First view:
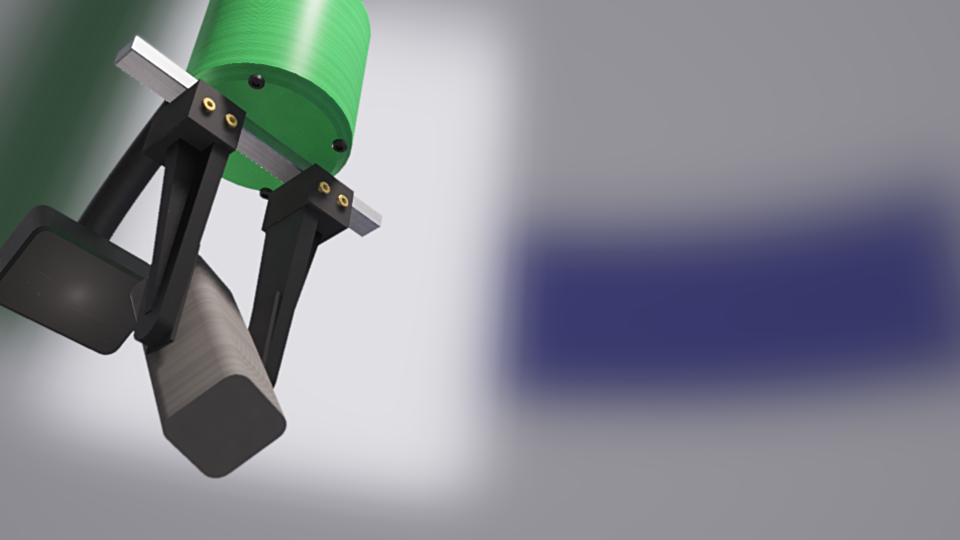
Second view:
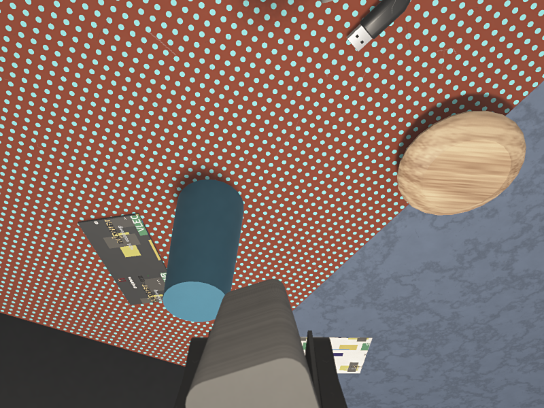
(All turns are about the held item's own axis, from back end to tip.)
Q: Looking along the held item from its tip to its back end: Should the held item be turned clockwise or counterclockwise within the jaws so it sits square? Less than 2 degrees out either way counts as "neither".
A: Counterclockwise
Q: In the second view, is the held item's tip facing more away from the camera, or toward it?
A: Away
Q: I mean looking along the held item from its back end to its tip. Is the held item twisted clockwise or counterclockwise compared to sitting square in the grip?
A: Counterclockwise
